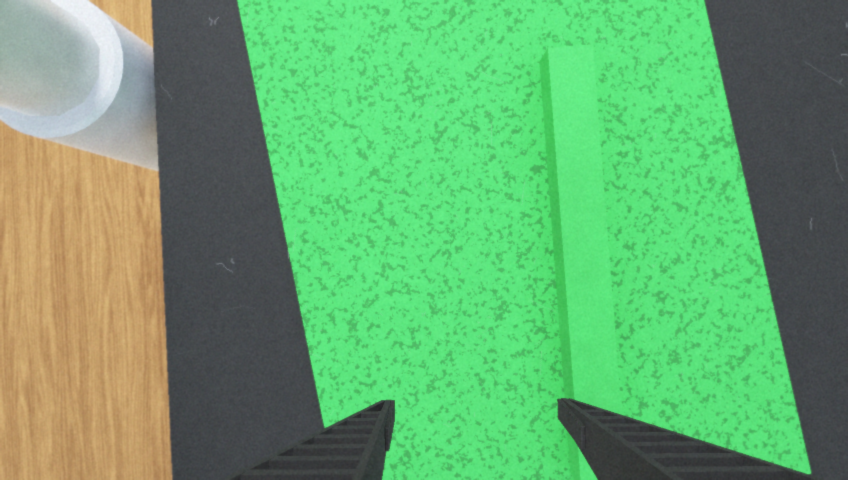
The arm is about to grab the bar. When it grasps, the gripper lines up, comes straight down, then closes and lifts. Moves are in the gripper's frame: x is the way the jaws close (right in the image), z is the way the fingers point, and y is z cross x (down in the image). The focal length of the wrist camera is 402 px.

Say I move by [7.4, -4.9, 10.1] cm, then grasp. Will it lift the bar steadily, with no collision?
Yes
